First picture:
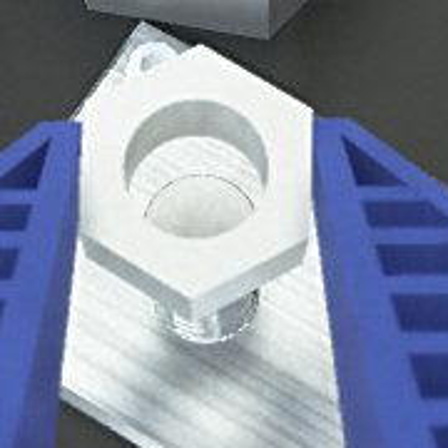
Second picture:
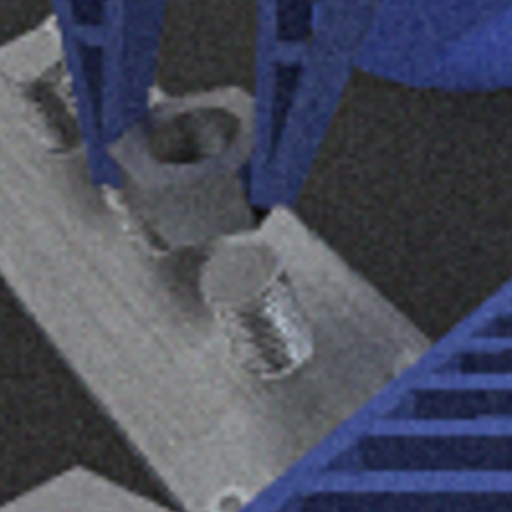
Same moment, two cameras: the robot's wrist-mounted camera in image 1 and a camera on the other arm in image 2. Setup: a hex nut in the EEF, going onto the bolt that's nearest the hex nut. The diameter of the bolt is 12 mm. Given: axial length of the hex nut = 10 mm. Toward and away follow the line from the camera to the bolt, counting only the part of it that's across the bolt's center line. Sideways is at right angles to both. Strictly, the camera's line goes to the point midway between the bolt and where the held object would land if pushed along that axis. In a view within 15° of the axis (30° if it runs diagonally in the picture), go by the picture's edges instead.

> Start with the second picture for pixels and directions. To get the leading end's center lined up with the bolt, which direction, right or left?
Left

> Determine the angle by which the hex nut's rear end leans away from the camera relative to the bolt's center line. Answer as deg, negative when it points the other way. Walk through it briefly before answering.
If it were straight, the hex nut would be seen about 47° from end-on
It's seen about 54° from end-on
Its rear end leans 54 - 47 = 7° away from the camera, so its leading end points towards the camera
So: 7

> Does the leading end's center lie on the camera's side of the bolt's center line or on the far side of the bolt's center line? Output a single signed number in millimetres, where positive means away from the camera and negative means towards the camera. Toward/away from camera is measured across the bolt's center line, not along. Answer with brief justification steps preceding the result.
The second picture: leading end at [217, 195], bolt at [238, 271]
The first picture: leading end at [196, 201], bolt at [200, 226]
Let g be the gap along the axis, d the offset away from the second picture's camera, and s the offset to the right in the second picture
s ≈ 2.0 mm
In the second picture it looks 10.6 mm out along the axis: 0.69 g + 0.72 d - 0.01 s = 10.6
In the first picture it looks 2.3 mm out along the axis: 0.38 g - 0.71 d - 0.6 s = 2.3
Solving: g = 13.2 mm, d = 2.1 mm
So: 2.1
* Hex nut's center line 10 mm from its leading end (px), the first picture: [195, 168]
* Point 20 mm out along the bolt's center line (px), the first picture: [192, 138]
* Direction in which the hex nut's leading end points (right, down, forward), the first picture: [0.00, 0.33, 0.94]
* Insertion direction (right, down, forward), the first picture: [0.03, 0.45, 0.89]
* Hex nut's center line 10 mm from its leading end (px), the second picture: [194, 136]
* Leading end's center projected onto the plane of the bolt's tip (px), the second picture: [247, 255]
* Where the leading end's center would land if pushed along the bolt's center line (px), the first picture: [201, 254]

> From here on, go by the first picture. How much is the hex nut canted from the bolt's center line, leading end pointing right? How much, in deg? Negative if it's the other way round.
-1
